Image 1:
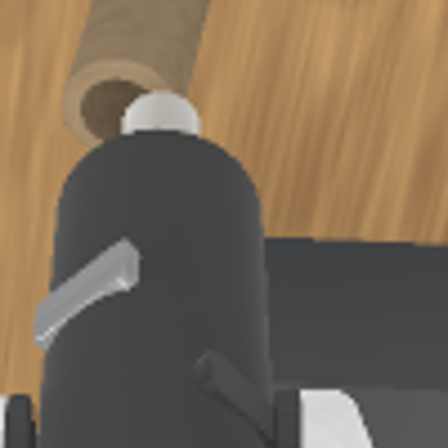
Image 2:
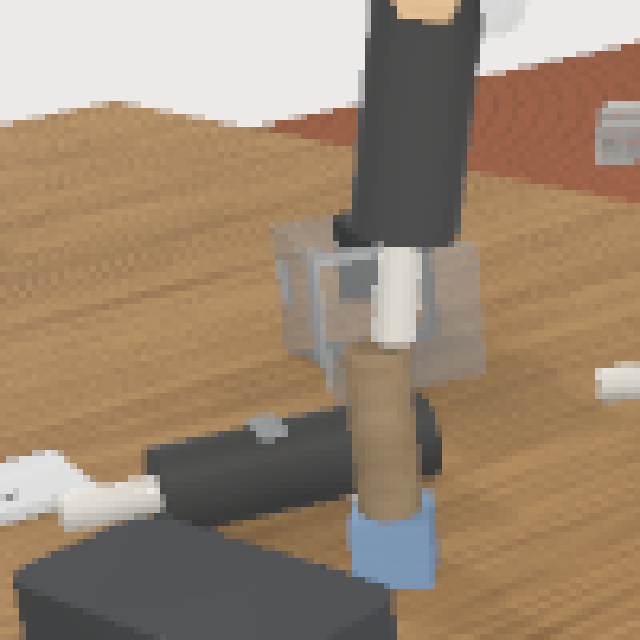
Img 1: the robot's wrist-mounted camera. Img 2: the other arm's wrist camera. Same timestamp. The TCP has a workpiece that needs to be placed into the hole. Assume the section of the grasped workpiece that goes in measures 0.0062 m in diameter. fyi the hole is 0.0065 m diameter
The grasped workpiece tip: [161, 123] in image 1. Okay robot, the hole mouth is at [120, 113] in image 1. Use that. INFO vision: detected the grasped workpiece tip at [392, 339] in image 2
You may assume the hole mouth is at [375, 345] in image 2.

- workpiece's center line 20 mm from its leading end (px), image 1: [159, 250]
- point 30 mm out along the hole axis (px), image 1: [54, 351]
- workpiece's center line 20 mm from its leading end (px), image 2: [406, 203]
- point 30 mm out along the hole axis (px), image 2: [354, 139]
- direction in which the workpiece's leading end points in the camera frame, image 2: [-0.09, 0.92, 0.38]
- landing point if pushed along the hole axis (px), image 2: [393, 348]
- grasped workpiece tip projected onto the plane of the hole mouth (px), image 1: [163, 114]
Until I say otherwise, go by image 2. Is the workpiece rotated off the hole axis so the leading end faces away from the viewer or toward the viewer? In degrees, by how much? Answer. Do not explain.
away, 1°
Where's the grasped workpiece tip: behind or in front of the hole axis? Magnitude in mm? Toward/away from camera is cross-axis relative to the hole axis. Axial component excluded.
in front, 2.4 mm
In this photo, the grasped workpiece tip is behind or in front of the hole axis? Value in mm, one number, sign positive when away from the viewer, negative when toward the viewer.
-2.4
